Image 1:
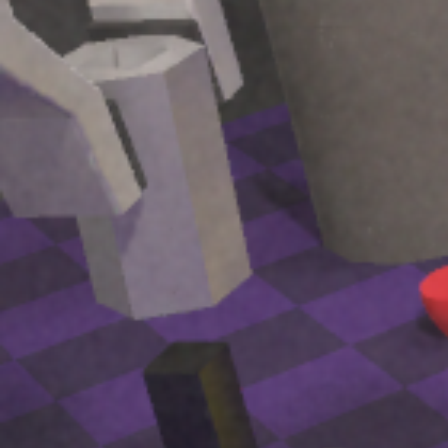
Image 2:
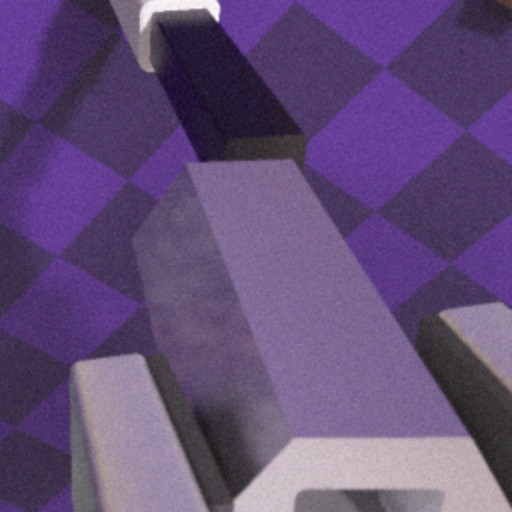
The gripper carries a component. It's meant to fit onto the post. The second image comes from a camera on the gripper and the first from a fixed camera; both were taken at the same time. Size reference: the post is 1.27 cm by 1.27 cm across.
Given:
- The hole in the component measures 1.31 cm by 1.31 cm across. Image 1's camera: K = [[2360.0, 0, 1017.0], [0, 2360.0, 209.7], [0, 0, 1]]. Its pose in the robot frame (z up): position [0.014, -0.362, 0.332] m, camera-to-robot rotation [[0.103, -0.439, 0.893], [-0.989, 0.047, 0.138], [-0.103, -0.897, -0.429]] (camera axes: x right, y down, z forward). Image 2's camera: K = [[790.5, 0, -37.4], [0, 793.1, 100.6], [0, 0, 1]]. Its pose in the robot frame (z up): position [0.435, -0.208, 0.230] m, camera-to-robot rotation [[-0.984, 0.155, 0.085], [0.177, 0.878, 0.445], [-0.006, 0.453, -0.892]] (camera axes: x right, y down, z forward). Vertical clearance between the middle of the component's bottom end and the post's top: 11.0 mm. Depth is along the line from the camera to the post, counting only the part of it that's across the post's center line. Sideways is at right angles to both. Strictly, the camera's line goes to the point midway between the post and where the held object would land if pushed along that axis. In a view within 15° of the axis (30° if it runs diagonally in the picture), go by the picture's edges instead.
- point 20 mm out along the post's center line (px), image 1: (159, 267)
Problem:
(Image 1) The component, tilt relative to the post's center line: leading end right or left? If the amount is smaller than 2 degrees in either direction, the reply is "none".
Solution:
left
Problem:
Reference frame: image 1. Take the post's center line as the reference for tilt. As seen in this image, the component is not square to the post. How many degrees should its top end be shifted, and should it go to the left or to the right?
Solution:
3 degrees, to the left
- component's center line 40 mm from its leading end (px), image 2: (327, 459)
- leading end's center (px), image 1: (174, 289)
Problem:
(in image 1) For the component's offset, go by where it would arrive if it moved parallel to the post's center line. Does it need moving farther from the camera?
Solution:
No.
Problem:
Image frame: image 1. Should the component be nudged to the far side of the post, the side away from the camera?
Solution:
No
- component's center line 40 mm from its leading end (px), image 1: (133, 100)
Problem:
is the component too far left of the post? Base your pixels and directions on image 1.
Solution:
no
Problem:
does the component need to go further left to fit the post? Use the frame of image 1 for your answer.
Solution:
yes
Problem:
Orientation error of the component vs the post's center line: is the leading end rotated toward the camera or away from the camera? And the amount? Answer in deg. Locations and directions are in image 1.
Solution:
toward, 1 degree
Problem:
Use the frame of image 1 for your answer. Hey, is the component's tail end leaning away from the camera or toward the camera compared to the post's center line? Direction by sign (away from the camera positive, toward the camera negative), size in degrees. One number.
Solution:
1
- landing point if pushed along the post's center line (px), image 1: (188, 337)
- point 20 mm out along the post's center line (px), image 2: (311, 249)
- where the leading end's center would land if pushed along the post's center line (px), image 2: (211, 193)
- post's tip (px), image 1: (185, 357)
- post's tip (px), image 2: (263, 171)
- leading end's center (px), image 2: (232, 235)
